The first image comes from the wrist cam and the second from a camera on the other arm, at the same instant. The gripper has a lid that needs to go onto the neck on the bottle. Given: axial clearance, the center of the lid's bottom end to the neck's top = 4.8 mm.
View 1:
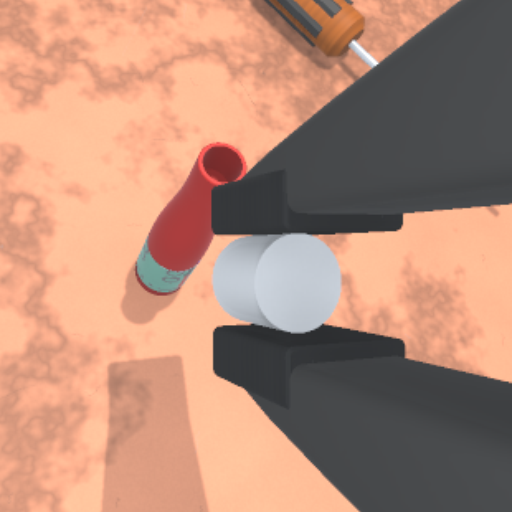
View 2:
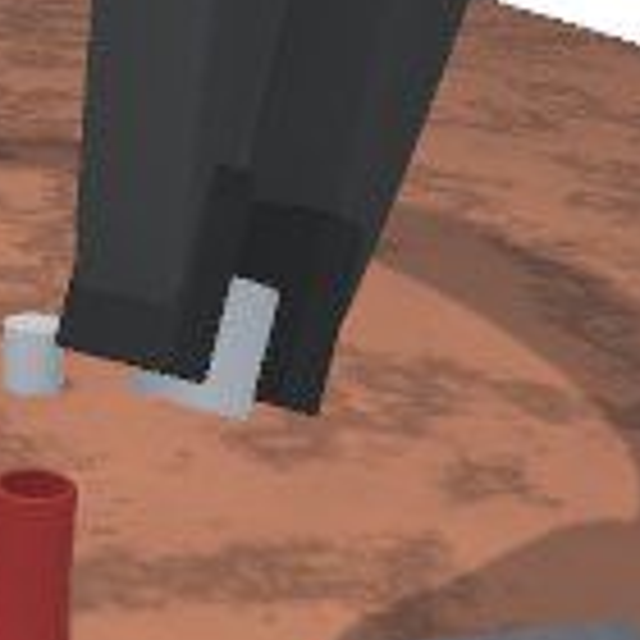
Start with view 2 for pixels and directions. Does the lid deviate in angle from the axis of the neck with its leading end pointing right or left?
Left
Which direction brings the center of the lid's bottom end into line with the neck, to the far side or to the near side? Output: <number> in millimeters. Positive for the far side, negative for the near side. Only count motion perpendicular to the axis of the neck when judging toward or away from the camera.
-19.4
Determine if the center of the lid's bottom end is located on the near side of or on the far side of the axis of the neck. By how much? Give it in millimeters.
Far side, 19.4 mm
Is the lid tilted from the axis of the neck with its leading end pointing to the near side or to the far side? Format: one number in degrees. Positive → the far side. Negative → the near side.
-19.0
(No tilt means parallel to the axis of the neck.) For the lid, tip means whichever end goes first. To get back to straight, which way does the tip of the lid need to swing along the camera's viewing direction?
Away from the camera
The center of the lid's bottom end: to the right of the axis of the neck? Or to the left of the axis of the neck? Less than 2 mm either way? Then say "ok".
Right
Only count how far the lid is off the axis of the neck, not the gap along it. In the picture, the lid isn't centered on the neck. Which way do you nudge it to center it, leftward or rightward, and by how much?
Leftward, 18.5 mm
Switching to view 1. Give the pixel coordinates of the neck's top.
(222, 163)
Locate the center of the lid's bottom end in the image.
(251, 278)
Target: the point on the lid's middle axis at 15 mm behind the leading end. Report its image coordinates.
(291, 282)
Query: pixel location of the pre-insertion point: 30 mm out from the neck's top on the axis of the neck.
(273, 76)
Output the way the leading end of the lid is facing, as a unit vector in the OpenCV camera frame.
[-0.36, 0.03, 0.93]
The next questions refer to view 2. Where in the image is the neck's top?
(34, 484)
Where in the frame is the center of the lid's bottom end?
(187, 405)
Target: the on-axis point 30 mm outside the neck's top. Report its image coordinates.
(48, 245)
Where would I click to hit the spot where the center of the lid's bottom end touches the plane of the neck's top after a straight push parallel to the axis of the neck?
(184, 439)
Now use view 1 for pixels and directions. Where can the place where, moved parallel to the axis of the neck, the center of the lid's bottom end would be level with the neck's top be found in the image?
(243, 286)
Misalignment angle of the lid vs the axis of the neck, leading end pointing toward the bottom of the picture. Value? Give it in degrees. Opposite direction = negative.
-19.8
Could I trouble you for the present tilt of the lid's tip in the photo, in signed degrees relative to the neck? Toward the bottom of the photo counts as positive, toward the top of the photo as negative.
-19.8°
